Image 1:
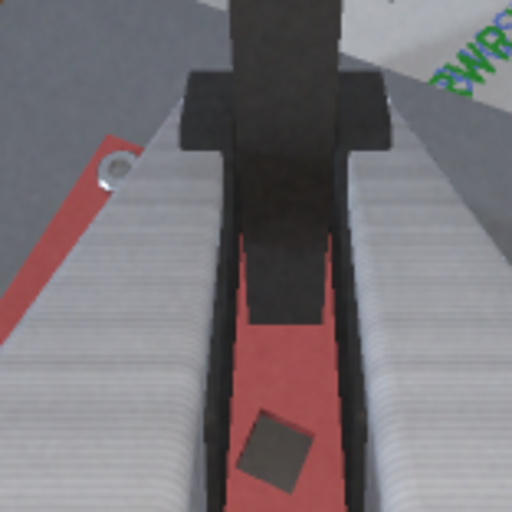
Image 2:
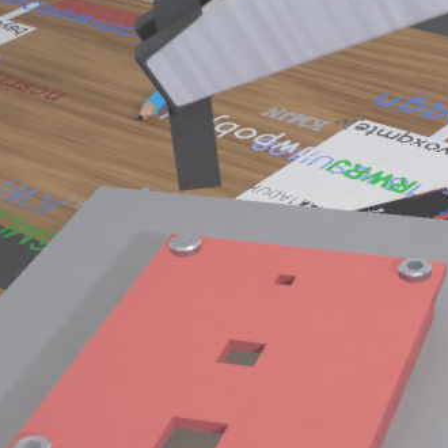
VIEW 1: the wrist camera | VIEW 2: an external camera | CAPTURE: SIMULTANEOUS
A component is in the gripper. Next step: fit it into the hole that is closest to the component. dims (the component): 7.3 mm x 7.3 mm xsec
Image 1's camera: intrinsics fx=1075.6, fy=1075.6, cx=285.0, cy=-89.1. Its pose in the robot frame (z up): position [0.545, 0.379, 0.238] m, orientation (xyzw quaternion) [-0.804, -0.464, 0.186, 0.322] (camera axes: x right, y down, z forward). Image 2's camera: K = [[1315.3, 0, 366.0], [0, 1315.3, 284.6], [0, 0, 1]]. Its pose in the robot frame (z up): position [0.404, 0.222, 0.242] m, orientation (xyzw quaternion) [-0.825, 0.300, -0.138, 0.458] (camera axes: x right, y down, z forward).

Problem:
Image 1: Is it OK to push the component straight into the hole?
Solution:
No. Twist the component 24° clockwise, as seen from its top. Shift the component 1.3 mm left and 3.6 mm towards the camera. Then slide it straight in.
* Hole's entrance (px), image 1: (275, 450)
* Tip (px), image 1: (285, 290)
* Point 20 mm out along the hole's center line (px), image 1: (274, 390)
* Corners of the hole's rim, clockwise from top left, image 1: (260, 407), (316, 433), (291, 495), (234, 467)
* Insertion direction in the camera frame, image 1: [0.00, 0.69, 0.72]
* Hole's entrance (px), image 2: (241, 352)
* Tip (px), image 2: (199, 179)
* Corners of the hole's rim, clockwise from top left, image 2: (229, 339), (266, 343), (253, 367), (215, 362)
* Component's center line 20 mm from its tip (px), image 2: (185, 73)
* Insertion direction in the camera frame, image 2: [0.05, 0.84, 0.54]
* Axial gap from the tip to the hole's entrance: 37.2 mm
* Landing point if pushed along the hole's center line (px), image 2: (222, 351)
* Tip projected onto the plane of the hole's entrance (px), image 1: (285, 419)
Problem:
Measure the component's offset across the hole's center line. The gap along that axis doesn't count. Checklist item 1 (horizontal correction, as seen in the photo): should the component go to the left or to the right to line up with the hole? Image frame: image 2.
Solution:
Right
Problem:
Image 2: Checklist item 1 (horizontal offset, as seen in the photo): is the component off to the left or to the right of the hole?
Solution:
Left
